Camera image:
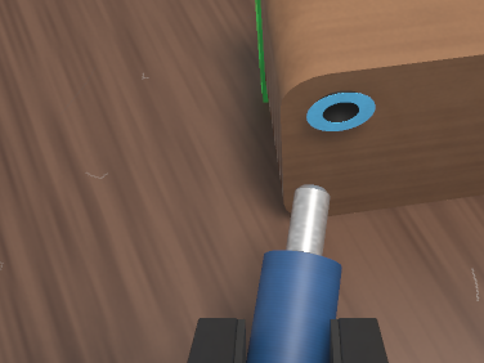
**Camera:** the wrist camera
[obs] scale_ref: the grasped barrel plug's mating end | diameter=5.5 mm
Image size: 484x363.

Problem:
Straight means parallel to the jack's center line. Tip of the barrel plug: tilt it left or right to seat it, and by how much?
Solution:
Left by 18°
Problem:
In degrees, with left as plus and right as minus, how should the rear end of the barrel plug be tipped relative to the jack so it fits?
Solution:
-18°
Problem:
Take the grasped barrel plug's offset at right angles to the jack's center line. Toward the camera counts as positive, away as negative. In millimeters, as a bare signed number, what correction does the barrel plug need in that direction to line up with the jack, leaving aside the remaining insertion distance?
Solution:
-2.9
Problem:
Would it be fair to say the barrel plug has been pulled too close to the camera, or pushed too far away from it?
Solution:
pulled
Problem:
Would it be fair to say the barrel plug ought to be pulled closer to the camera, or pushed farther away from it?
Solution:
pushed
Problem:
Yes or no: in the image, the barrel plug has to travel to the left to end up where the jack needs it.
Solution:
No
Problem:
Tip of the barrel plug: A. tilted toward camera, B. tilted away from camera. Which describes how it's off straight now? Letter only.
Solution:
A
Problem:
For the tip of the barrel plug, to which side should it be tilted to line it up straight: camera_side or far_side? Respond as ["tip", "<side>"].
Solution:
["tip", "far_side"]
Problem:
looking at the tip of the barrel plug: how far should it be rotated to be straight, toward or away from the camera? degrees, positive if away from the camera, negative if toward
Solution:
+8°
